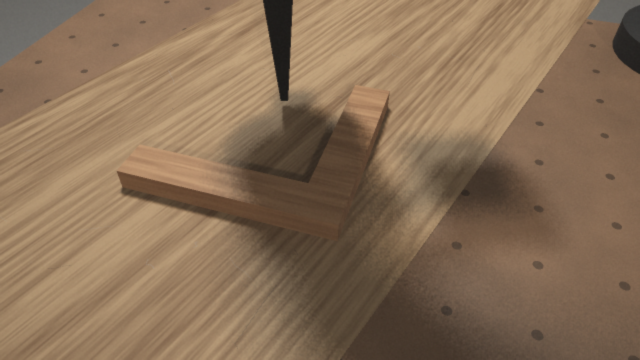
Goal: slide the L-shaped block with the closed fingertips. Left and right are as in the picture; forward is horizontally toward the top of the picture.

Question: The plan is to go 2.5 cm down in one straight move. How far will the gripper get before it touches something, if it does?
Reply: About 0.7 cm
